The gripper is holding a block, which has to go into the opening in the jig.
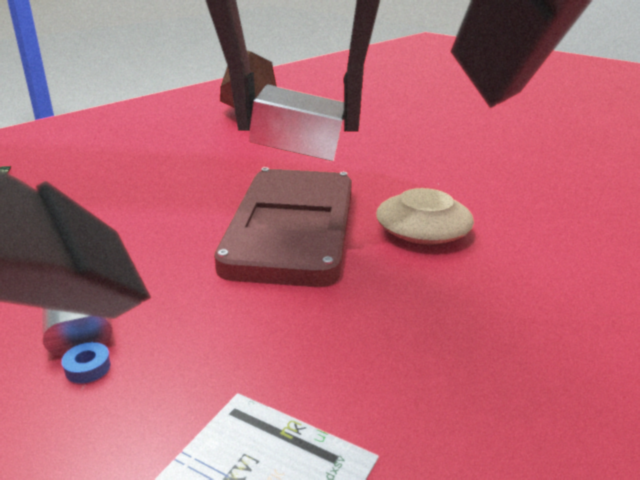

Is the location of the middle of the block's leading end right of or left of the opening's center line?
Right
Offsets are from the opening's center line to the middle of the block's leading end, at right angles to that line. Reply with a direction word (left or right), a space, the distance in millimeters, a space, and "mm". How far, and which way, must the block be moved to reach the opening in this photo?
left 3.0 mm
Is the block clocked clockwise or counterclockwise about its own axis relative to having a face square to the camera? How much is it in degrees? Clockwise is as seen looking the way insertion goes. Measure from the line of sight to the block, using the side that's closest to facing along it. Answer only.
Clockwise, 5 degrees
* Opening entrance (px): [289, 216]
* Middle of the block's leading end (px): [295, 142]
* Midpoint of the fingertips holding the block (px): [299, 128]
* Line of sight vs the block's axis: 70 degrees
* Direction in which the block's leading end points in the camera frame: [-0.19, 0.85, 0.49]
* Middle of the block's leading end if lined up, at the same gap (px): [288, 142]
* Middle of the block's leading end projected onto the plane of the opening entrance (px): [295, 216]
